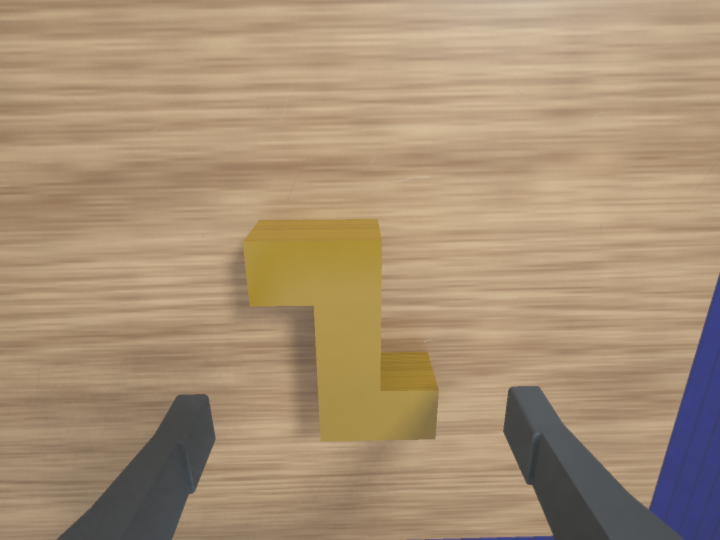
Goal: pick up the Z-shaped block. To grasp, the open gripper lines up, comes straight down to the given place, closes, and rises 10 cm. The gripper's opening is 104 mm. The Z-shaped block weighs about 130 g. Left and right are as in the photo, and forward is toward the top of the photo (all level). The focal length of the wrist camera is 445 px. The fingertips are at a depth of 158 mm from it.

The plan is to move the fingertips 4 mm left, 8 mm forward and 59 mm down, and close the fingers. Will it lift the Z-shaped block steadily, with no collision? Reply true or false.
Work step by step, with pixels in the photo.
Open fingertips: (238, 319) and (458, 314)
Their height above the table: 15 mm
Way in: clear.
The fingers overlap it by 18 mm from their tips.
Width at the pads: 28 mm
Once gripped, the pads press on it head-on.
Weight: about 130 g
Center of mass: (348, 331), 7 mm horizontally from the middle of where it's gripped
The pads can hold that.
Answer: true

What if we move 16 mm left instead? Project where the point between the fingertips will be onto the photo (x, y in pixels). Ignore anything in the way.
(314, 414)

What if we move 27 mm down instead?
(358, 370)

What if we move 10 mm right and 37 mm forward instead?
(391, 321)

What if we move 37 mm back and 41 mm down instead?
(358, 418)
